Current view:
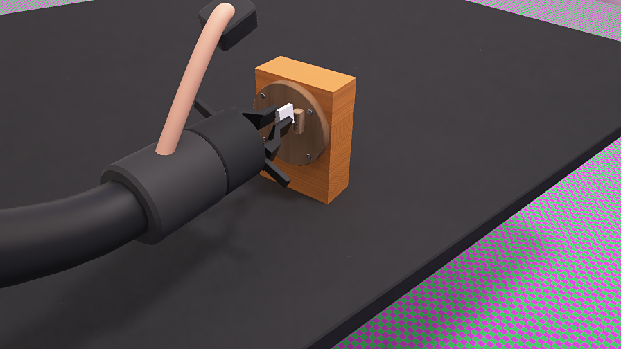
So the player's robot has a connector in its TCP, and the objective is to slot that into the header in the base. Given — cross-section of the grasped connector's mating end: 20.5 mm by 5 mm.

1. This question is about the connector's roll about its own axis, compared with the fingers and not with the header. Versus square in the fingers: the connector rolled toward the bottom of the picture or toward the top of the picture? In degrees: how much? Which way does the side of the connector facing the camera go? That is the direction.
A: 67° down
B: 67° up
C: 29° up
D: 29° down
C
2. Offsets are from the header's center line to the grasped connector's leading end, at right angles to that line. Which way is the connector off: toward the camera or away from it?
Toward the camera, 10.2 mm.
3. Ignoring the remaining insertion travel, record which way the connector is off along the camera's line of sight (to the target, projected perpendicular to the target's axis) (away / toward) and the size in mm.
Toward, 10.2 mm
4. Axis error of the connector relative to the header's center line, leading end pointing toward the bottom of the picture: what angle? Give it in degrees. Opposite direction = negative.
1
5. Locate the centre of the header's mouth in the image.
(295, 123)
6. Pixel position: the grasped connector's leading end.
(291, 112)
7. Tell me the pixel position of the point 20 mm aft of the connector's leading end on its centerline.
(279, 119)
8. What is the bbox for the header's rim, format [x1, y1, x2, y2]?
[293, 113, 297, 132]
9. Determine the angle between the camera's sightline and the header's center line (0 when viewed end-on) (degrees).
45°
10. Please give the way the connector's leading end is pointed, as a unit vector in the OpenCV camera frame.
[0.58, -0.44, 0.69]
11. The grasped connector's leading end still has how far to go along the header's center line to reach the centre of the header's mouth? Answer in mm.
6.4 mm
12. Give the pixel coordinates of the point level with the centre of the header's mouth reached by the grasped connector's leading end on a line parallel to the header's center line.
(295, 110)
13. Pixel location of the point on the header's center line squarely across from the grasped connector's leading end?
(291, 125)
